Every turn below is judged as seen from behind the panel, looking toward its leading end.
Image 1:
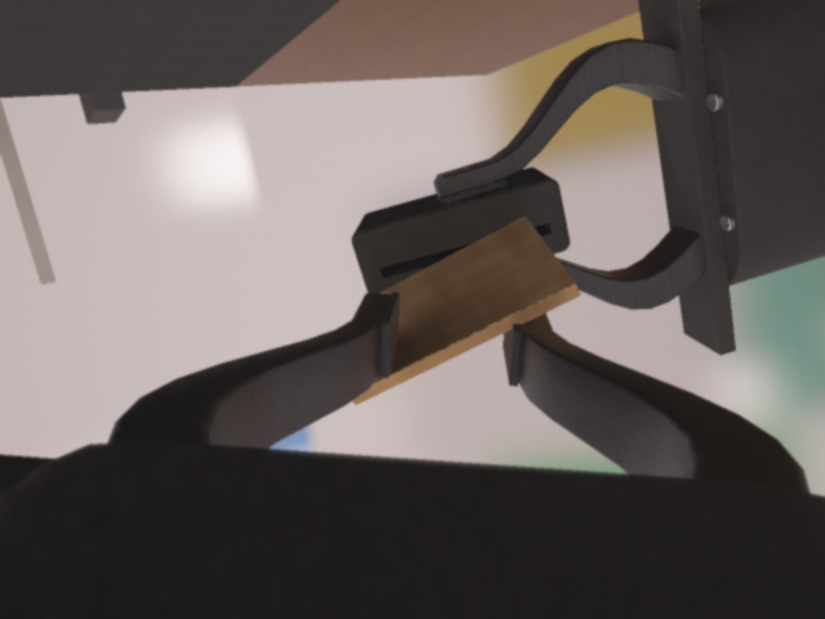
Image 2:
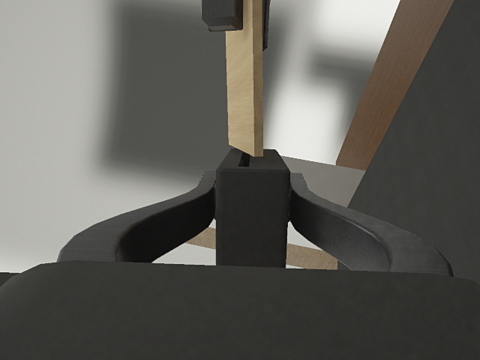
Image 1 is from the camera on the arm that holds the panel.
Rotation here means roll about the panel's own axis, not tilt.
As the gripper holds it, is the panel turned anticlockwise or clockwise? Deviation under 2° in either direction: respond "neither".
Anticlockwise
